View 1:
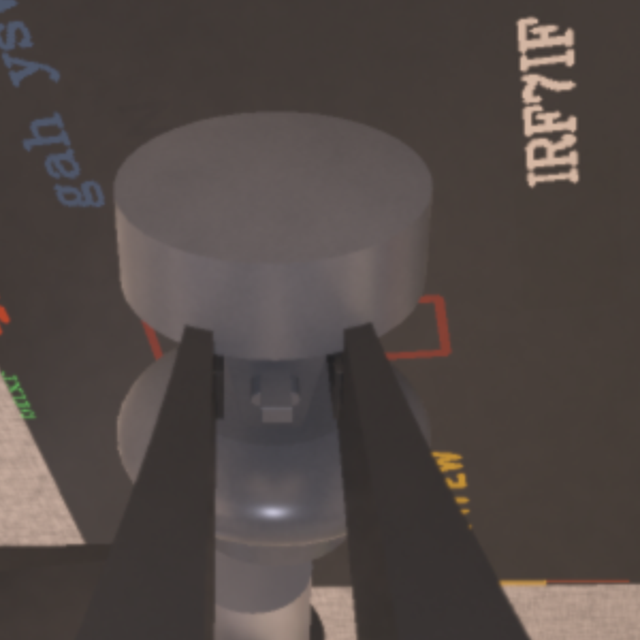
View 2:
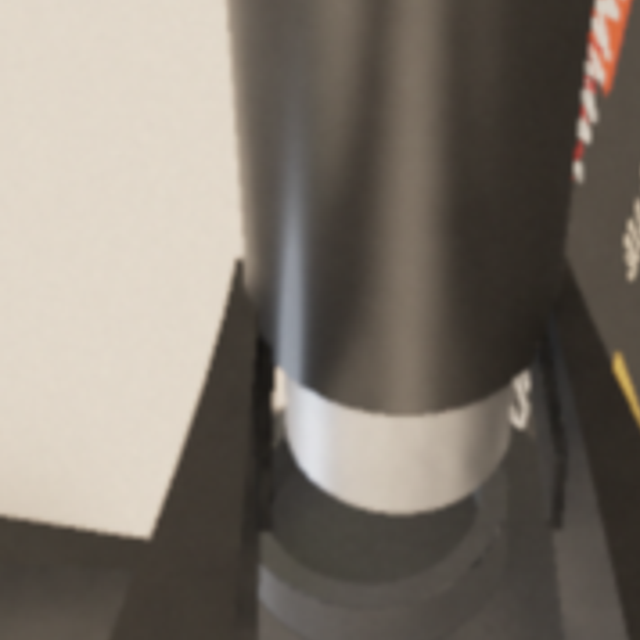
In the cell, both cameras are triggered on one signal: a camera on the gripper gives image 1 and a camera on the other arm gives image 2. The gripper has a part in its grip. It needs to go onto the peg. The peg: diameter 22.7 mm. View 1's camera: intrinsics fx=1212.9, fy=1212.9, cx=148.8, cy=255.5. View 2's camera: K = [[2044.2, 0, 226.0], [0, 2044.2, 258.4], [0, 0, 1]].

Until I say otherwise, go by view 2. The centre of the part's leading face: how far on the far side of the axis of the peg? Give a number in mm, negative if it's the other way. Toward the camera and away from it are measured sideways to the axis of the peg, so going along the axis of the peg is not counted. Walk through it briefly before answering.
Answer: View 2: leading end at (370, 488), peg at (398, 416)
View 1: leading end at (272, 504), peg at (251, 564)
Let g be the gap along the axis, d the offset away from view 2's camera, and s the offset to the right in view 2
s ≈ -2.8 mm
In view 2 it looks 7.9 mm out along the axis: 0.57 g - 0.82 d - 0.01 s = 7.9
In view 1 it looks 3.8 mm across the axis (right is positive): 1.0 d - 0.05 s = 3.8
Solving: g = 19.1 mm, d = 3.7 mm
Answer: 3.7
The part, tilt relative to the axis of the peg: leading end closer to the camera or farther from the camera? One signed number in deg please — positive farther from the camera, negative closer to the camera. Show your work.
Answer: Leading end at (370, 488)
30 mm back along its center line: (381, 625)
If it were straight, that would be at (369, 623)
The difference has a component of 1.7 px closer to the camera
At about 7.35 px/mm, that's 1.7 / 7.35 = 0.2 mm
Its rear end leans asin(0.2 / 30) = 0° that way
Answer: 0
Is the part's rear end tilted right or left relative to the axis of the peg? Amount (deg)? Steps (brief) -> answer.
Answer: Leading end at (370, 488)
30 mm back along its center line: (381, 625)
If it were straight, that would be at (369, 623)
The difference has a component of 12.6 px right
At about 8.3 px/mm, that's 12.6 / 8.3 = 1.5 mm
Its rear end leans asin(1.5 / 30) = 3° that way, so its leading end points left
Answer: 3° right
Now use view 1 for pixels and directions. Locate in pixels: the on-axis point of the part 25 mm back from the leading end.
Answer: (271, 393)
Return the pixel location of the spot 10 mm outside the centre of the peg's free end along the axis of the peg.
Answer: (251, 528)
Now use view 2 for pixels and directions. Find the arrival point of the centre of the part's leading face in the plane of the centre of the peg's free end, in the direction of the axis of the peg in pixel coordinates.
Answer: (370, 386)
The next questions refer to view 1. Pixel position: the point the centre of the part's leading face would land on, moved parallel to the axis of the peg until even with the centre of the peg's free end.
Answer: (271, 576)
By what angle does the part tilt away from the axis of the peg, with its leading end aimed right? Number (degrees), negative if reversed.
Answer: 1
